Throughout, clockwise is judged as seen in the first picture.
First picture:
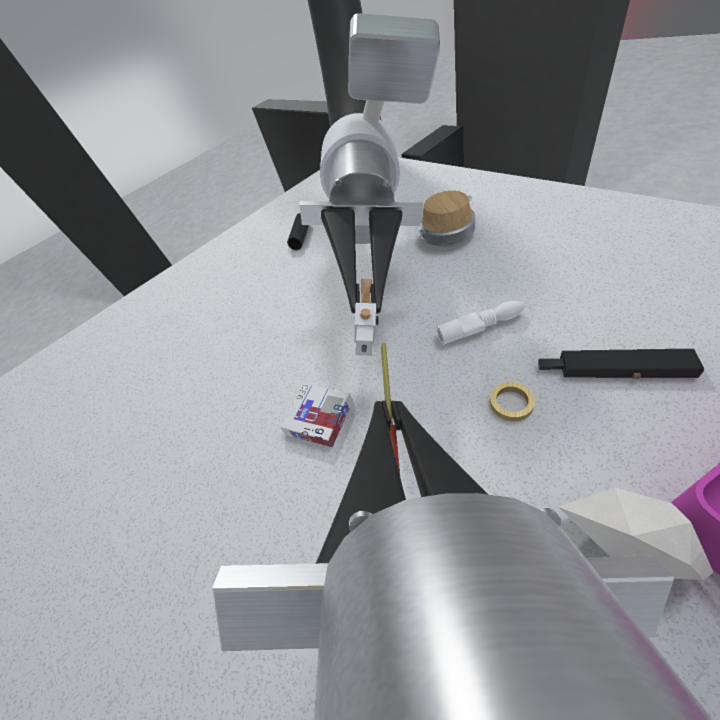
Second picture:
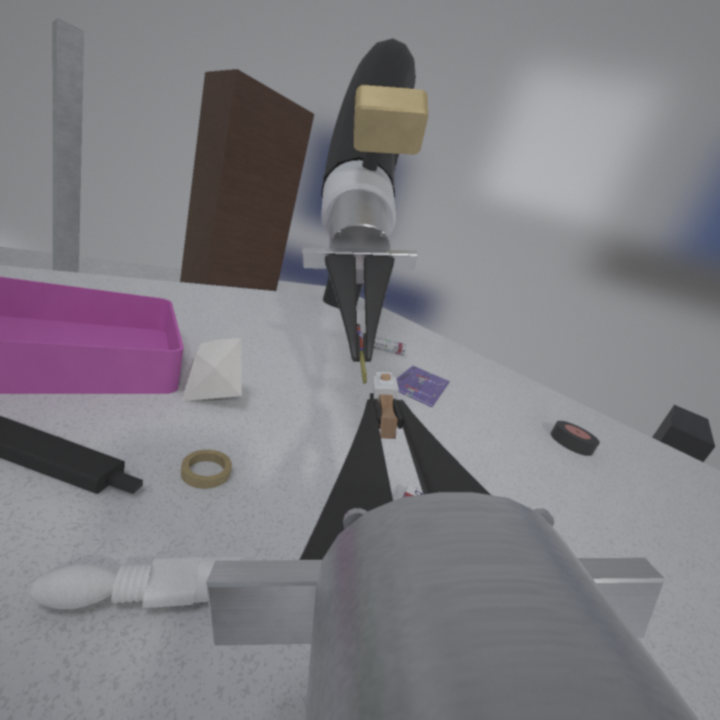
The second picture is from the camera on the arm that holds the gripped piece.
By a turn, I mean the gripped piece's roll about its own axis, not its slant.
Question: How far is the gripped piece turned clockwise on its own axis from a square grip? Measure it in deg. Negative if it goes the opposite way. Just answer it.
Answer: 0
